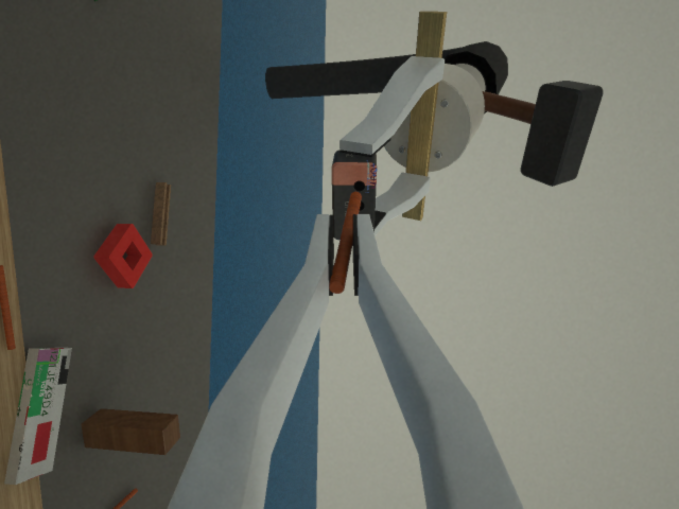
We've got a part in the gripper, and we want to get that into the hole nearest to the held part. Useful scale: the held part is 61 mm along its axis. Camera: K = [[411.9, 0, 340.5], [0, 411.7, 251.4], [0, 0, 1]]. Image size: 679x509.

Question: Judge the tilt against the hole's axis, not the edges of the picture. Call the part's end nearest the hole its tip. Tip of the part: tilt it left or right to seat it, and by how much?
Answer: Left by 4°
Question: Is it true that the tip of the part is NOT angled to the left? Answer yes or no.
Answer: yes
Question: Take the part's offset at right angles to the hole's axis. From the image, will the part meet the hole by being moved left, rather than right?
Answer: No
